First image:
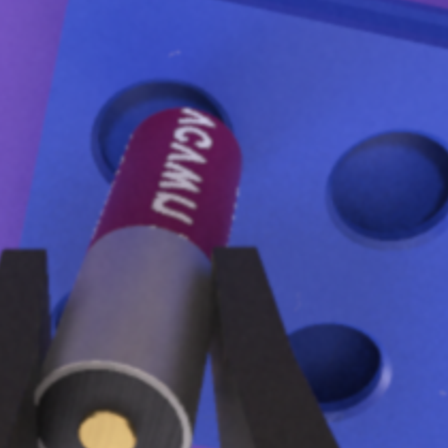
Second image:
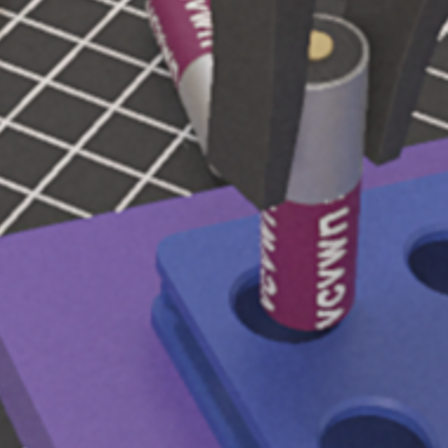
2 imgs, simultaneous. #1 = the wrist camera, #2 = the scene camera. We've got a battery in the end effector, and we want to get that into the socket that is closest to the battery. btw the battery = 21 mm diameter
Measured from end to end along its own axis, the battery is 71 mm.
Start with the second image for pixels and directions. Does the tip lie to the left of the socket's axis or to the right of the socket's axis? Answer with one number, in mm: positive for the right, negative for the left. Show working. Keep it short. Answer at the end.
Tip at x=308, y=294, socket at x=287, y=302
Gap along the axis ≈ 2.0 mm
Pushed straight in, it lands at x=306, y=301
Its miss has a component of 19.4 px to the right
Scale that way ≈ 4.51 px/mm
Offset = 19.4 / 4.51 = 4.3 mm
So: 4.3
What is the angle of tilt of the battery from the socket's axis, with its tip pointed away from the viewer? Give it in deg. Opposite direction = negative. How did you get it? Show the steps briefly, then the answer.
If it were straight, the battery would be seen about 47° from end-on
It's seen about 42° from end-on
Its tail end leans 47 - 42 = 5° toward the viewer, so its tip points away from the viewer
So: 5
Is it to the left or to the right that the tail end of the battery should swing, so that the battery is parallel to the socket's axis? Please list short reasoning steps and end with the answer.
Tip at x=308, y=294
50 mm back along its center line: x=311, y=127
If it were straight, that would be at x=339, y=113
The difference has a component of 25.2 px to the left
At about 5.01 px/mm, that's 25.2 / 5.01 = 5.0 mm
Its tail end leans asin(5.0 / 50) = 6° that way, so its tip points to the right
So: right
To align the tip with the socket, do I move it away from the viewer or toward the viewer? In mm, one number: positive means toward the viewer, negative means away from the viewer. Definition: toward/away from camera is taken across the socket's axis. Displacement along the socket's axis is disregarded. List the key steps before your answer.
The second image: tip at x=308, y=294, socket at x=287, y=302
The first image: tip at x=184, y=159, socket at x=162, y=143
Let g be the gap along the axis, d the offset away from the second image's camera, and s the offset to the right in the second image
s ≈ 4.3 mm
In the second image it looks 2.3 mm out along the axis: 0.73 g + 0.68 d - 0.01 s = 2.3
In the first image it looks 2.7 mm out along the axis: 0.47 g - 0.63 d + 0.61 s = 2.7
Solving: g = 2.0 mm, d = 1.3 mm
So: 1.3
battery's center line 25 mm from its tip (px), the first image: x=163, y=234
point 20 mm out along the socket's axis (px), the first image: x=161, y=201
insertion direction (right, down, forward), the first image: [0.03, -0.47, 0.88]
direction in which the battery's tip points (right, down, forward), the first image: [0.18, -0.47, 0.87]
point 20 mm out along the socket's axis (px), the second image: x=298, y=234
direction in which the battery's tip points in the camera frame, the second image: [0.03, 0.61, 0.79]
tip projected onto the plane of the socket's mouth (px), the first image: x=184, y=153
